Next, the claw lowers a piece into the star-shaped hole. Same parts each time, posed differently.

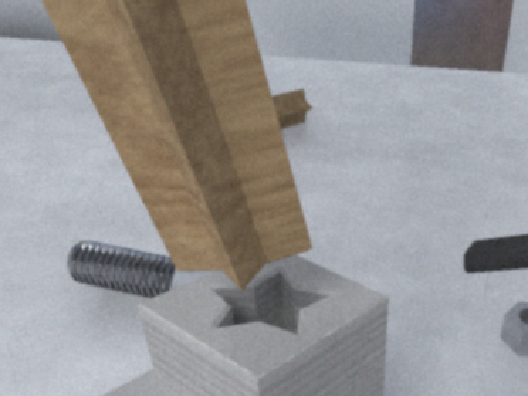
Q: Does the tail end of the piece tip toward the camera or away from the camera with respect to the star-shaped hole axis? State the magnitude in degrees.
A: toward, 7°
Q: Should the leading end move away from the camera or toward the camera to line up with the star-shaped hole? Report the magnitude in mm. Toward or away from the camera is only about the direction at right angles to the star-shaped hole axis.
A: away, 4 mm

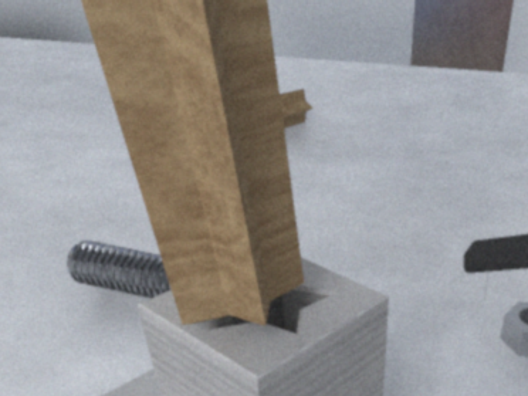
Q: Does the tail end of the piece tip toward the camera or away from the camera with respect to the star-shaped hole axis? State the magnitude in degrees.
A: toward, 2°
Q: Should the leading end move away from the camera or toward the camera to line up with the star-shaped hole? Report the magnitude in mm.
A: away, 4 mm

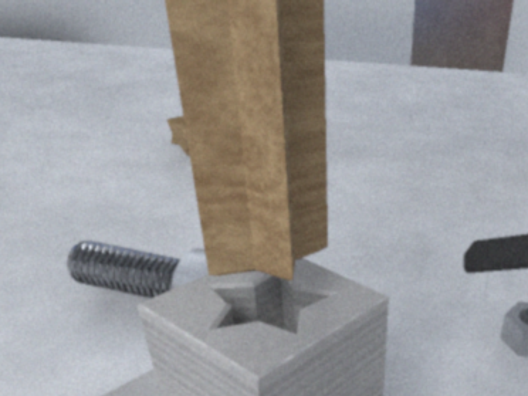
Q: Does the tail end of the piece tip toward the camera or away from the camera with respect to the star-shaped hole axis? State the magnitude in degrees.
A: 0°
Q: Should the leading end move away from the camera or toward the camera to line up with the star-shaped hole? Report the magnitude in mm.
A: 0 mm

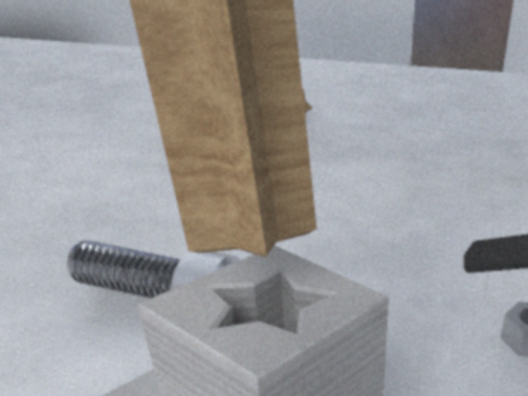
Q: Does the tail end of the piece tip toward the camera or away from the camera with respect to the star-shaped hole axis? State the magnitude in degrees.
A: away, 5°
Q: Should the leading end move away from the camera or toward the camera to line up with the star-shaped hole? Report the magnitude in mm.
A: toward, 2 mm
